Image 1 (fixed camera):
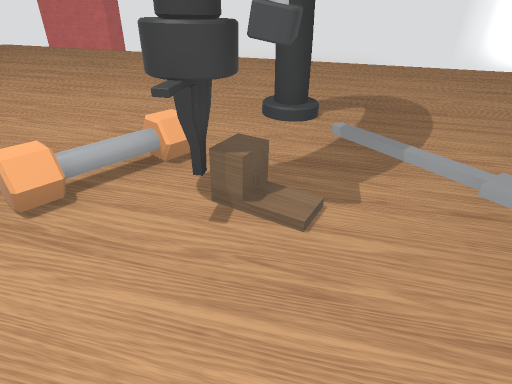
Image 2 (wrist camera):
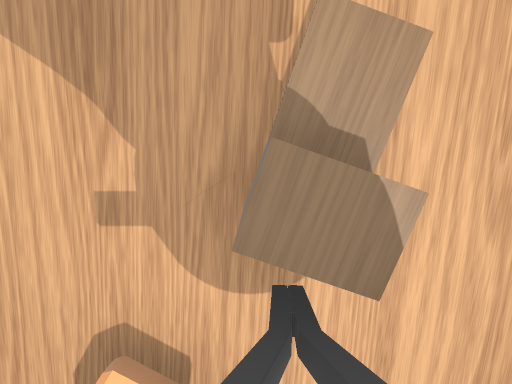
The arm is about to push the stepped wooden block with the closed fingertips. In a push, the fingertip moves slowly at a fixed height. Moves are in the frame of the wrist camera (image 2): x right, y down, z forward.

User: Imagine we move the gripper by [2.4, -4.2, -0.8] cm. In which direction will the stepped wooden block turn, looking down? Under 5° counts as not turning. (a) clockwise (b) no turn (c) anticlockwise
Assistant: c

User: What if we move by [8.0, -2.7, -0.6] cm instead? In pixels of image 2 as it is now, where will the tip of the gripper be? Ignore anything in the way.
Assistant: [498, 230]

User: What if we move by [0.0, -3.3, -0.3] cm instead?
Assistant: [288, 214]
